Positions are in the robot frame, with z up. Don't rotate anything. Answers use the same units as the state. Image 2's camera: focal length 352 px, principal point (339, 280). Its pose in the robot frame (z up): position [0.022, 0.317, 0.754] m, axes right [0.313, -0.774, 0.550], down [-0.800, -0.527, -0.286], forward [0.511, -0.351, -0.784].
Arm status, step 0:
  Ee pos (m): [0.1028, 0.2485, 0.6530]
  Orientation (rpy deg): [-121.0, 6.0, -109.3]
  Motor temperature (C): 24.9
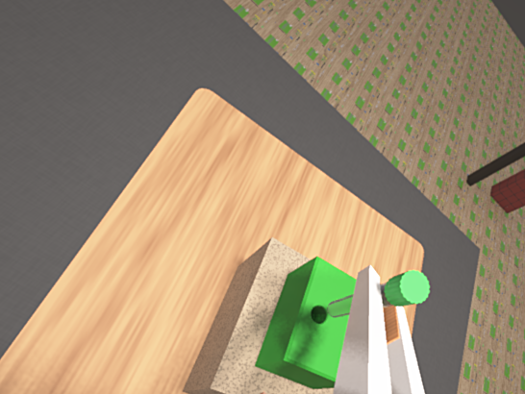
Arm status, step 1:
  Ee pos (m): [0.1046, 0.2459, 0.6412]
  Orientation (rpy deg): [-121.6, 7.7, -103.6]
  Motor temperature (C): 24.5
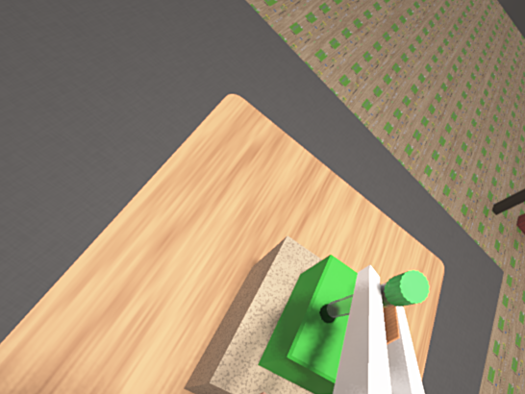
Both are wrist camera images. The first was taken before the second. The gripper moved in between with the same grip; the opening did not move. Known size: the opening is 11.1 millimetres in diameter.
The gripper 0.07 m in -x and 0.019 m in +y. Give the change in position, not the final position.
[-0.0700, 0.0190, 0.0000]
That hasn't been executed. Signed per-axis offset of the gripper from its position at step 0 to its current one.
[0.0018, -0.0026, -0.0118]
